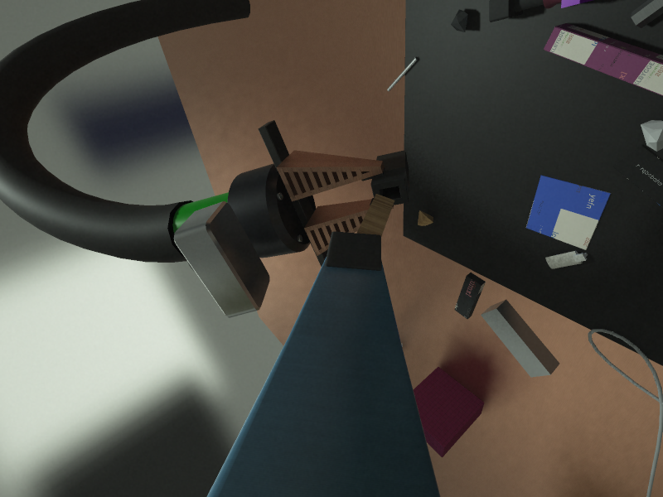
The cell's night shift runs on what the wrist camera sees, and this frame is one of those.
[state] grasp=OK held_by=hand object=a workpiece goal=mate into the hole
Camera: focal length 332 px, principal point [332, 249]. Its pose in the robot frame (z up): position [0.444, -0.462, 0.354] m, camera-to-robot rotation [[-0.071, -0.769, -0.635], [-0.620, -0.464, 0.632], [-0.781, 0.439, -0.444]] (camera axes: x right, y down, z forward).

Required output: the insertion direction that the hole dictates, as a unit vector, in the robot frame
[-0.09, 0.66, -0.75]
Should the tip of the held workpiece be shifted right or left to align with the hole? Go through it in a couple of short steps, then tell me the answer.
Tip at [383, 202], hole at [390, 193]
Gap along the axis ≈ 20.4 mm
Pushed straight in, it lands at [385, 187]
Its miss has a component of 5.2 px left
Scale that way ≈ 1.64 px/mm
Offset = 5.2 / 1.64 = 3.2 mm
=> right
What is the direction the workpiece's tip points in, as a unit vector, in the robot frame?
[-0.12, 0.56, -0.82]
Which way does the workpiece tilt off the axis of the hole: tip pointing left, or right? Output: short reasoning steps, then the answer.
Tip at [383, 202]
30 mm back along its center line: [372, 227]
If it were straight, that would be at [379, 229]
The difference has a component of 7.3 px left
At about 2.05 px/mm, that's 7.3 / 2.05 = 3.6 mm
Its tail end leans asin(3.6 / 30) = 7° that way, so its tip points right
=> right
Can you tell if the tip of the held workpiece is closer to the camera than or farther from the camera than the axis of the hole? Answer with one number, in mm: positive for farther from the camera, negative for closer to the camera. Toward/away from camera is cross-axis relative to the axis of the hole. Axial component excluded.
-4.0
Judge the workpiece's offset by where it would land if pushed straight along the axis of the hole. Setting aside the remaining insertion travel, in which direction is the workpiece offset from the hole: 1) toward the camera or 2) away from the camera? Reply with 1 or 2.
1
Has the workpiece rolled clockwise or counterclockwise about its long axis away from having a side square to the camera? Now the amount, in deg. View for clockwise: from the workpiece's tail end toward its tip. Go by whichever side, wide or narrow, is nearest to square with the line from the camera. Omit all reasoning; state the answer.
counterclockwise, 2°
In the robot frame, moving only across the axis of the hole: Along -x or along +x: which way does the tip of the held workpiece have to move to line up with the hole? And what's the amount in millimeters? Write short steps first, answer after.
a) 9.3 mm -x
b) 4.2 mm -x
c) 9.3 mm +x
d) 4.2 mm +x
Move right ≈ 3.2 mm, along [-0.07, -0.75, -0.65]
Move farther from the camera ≈ 4.0 mm, along [-0.99, -0.01, 0.12]
x: 3.2 × -0.07 + 4.0 × -0.99 = -4.2 mm
=> b
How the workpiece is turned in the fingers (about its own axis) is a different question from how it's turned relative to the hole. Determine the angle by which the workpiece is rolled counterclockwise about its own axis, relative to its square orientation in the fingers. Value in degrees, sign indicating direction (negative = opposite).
-13
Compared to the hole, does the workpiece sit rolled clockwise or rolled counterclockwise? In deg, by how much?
clockwise, 30°
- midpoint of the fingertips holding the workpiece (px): [354, 255]
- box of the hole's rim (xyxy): [379, 186, 401, 201]
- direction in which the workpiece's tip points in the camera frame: [0.30, -0.53, 0.79]
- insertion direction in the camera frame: [0.18, -0.56, 0.81]
